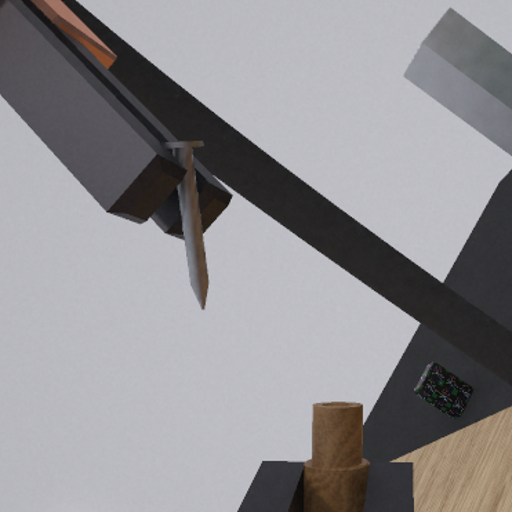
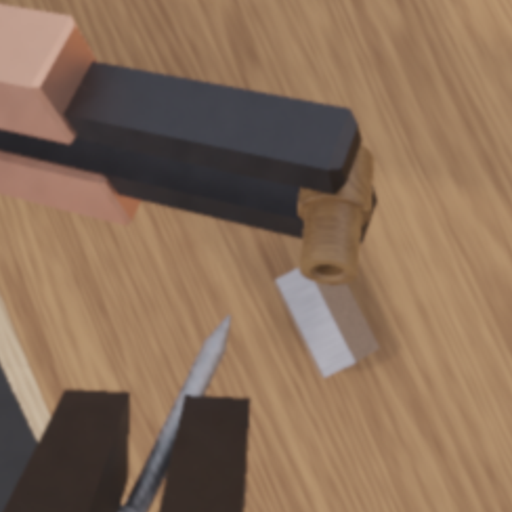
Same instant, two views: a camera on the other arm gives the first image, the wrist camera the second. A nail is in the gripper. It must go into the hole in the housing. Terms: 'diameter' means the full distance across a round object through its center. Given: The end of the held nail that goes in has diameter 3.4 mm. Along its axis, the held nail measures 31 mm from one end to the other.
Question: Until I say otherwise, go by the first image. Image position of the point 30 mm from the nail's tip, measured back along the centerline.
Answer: [182, 149]
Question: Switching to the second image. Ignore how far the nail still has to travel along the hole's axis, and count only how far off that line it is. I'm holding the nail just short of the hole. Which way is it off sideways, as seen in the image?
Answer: Left.
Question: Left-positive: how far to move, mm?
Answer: -14.8 mm
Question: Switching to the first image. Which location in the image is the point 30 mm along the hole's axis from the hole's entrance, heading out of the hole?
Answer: [339, 258]
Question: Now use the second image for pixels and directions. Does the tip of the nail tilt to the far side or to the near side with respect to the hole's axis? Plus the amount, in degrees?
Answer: Near side, 1°
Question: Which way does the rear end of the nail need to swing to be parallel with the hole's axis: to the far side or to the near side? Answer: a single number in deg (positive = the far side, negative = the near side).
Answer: -1
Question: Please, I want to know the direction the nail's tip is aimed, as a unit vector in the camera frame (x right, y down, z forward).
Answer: [0.40, -0.78, 0.48]
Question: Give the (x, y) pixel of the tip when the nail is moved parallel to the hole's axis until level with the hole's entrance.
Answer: [246, 203]
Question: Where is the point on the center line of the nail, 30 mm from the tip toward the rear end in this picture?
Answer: [135, 511]
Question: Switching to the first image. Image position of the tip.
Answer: [203, 309]
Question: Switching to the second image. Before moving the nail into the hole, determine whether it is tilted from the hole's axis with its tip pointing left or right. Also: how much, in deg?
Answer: Right, 17°
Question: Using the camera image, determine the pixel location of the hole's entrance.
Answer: [328, 272]
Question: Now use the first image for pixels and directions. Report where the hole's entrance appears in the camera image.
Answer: [337, 404]
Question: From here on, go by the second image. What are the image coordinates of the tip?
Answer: [230, 315]
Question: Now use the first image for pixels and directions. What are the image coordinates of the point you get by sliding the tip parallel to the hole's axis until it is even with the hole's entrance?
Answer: [201, 408]
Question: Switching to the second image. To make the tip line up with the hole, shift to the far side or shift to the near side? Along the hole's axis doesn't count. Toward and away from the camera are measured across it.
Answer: Far side
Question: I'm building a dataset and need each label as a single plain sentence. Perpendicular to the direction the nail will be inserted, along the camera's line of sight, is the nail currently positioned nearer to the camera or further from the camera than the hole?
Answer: It is positioned nearer to the camera.
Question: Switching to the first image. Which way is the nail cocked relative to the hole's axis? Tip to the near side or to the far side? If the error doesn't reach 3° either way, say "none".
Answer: Far side
